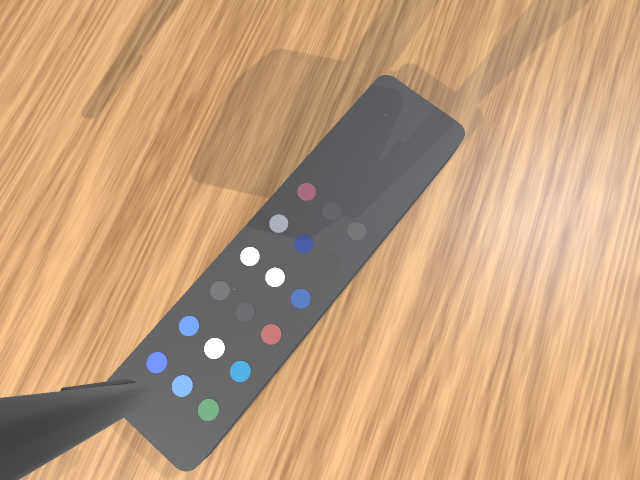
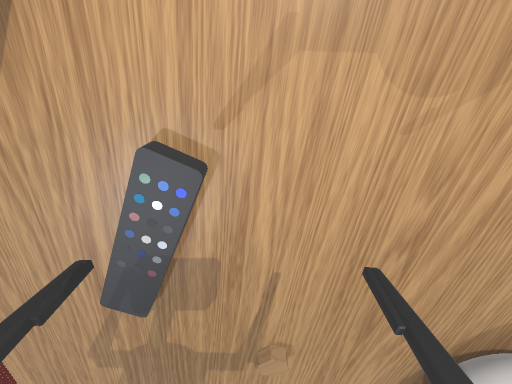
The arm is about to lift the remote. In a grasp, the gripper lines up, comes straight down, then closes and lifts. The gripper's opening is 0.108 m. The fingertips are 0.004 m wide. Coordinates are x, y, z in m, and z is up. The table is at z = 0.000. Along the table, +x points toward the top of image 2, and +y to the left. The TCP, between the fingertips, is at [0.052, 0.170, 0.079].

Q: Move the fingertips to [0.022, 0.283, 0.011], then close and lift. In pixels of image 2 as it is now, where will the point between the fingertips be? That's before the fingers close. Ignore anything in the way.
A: [91, 226]

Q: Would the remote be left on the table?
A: Yes

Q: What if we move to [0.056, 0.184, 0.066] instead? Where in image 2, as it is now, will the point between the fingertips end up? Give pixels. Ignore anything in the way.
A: [200, 237]

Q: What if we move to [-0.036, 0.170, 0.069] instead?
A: [238, 358]

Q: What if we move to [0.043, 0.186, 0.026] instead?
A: [215, 213]

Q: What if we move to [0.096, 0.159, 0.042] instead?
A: [257, 134]

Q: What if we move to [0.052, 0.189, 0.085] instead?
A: [177, 278]

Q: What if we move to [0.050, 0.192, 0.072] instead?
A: [181, 255]

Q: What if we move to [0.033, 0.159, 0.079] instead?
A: [257, 297]
